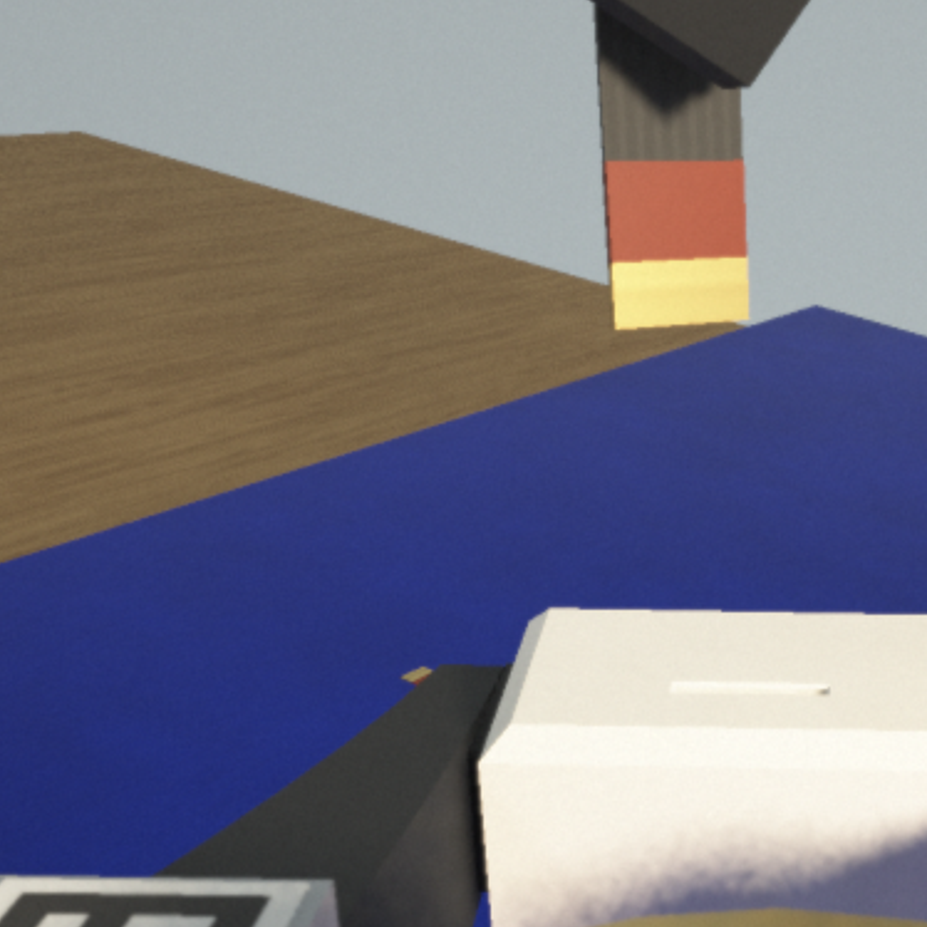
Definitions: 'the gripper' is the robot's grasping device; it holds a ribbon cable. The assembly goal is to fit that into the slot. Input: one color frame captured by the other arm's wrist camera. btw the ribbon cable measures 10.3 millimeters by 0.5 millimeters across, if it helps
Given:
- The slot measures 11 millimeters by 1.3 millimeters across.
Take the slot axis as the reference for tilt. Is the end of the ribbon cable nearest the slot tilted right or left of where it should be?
right
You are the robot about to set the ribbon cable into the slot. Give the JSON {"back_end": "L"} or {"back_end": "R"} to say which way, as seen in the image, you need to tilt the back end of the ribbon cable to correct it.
{"back_end": "R"}
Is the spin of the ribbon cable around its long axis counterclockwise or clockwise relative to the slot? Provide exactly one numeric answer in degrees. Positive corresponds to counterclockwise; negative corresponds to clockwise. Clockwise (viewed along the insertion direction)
36
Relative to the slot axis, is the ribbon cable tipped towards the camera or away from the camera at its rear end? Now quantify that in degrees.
away, 9 deg
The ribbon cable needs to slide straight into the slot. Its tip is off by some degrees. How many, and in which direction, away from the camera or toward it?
9 degrees, toward the camera.
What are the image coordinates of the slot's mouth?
(750, 688)
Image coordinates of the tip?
(681, 324)
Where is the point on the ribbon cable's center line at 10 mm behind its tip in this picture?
(674, 161)
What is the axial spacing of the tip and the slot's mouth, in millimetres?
26.2 mm
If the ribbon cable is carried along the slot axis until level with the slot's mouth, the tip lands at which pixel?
(687, 686)
